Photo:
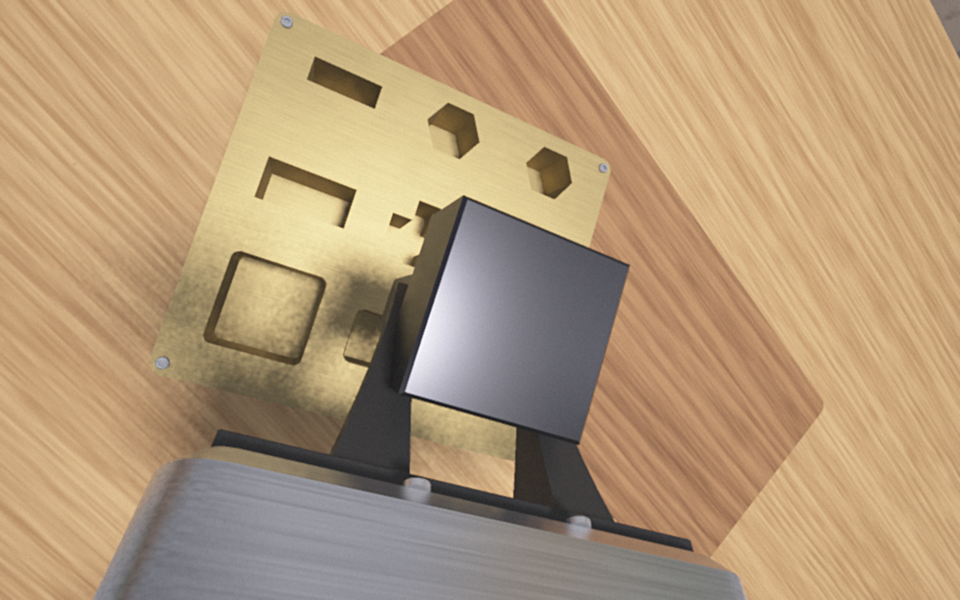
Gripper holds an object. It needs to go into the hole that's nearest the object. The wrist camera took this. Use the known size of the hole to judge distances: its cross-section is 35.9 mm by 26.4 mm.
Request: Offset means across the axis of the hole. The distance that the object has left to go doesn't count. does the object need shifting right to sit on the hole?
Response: no
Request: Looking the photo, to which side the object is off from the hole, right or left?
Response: Right
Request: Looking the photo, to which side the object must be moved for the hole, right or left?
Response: Left
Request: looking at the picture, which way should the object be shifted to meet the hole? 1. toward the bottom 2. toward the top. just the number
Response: 1
